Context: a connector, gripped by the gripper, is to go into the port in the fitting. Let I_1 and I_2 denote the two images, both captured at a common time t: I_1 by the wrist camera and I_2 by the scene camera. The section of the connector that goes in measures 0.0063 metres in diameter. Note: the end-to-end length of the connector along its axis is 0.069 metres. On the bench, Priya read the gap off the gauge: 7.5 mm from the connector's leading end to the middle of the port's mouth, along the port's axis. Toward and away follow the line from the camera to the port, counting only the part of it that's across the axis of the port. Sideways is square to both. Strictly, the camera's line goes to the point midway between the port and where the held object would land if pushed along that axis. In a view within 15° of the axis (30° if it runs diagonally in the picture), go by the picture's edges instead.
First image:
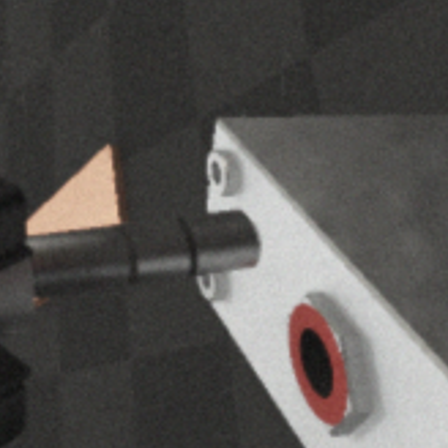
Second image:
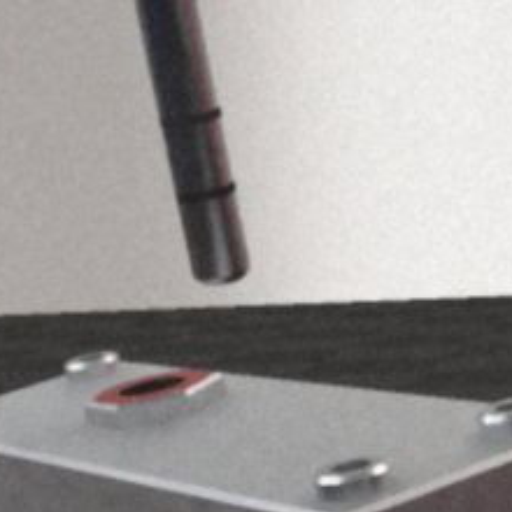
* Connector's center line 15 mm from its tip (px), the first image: [137, 252]
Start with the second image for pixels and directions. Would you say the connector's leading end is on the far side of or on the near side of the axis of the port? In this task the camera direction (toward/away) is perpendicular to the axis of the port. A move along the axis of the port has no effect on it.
Far side
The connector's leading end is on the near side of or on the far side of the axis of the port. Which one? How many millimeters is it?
Far side, 10.0 mm
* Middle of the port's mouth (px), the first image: [316, 362]
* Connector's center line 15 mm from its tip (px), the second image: [194, 136]
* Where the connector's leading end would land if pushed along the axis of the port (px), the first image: [308, 234]
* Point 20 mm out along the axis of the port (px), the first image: [157, 372]
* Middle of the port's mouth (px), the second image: [152, 386]
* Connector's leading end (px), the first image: [251, 237]
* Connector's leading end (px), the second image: [224, 279]
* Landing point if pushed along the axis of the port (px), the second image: [239, 349]
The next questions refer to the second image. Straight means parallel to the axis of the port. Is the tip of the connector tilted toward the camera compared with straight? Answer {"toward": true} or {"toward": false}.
{"toward": false}
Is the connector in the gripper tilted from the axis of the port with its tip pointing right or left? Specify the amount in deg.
0°
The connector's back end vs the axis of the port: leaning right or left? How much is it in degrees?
0°
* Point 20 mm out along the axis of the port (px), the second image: [105, 188]
